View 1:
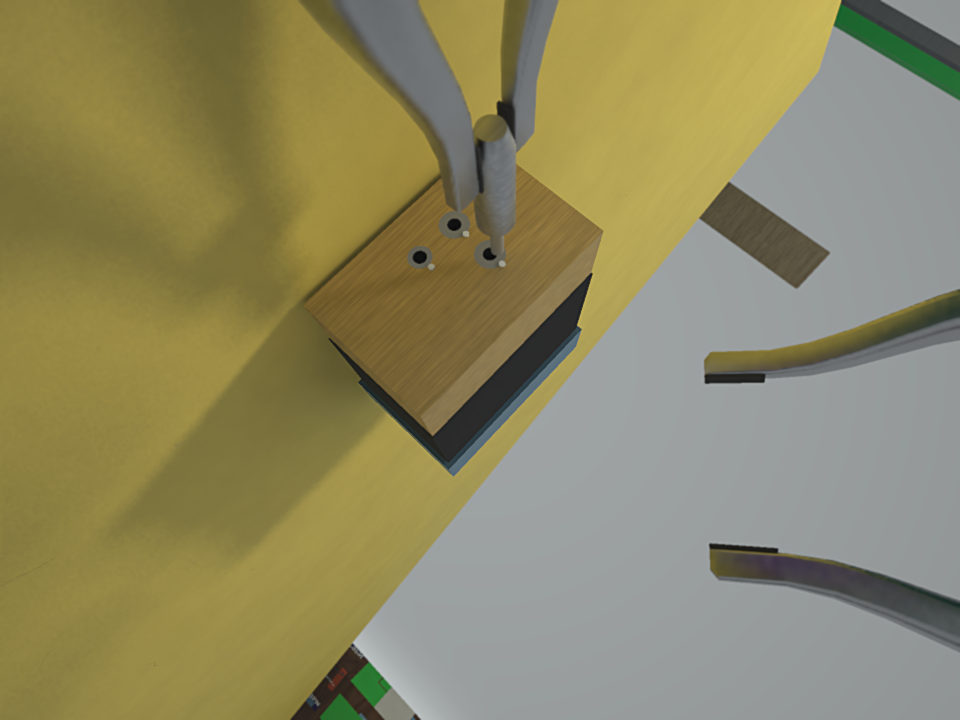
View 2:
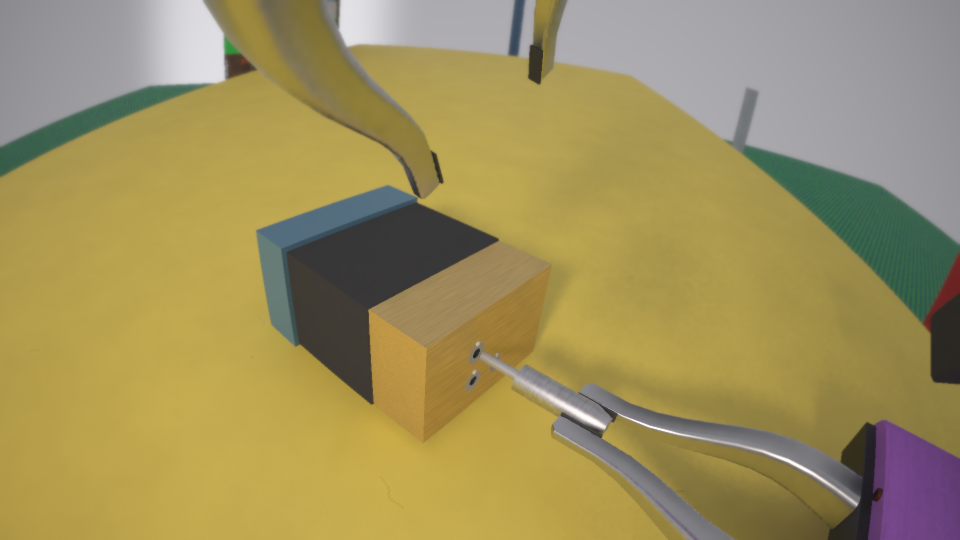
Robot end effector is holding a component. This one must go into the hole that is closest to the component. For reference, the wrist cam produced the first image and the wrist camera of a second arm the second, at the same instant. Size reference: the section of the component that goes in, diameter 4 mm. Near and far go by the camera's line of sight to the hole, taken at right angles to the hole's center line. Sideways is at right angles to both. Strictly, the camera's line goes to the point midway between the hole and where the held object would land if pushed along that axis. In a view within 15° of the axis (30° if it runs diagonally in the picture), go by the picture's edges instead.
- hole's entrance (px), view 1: (489, 254)
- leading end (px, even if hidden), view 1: (497, 250)
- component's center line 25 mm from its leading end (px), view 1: (494, 204)
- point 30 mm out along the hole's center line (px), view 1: (486, 199)
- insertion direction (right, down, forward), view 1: [0.04, 0.31, 0.95]
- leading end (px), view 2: (481, 354)
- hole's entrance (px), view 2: (476, 353)
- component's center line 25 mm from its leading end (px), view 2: (535, 386)
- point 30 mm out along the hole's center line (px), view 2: (540, 391)
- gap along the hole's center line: 3.2 mm
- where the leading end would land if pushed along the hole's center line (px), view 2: (475, 350)
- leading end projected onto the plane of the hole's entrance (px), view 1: (497, 255)
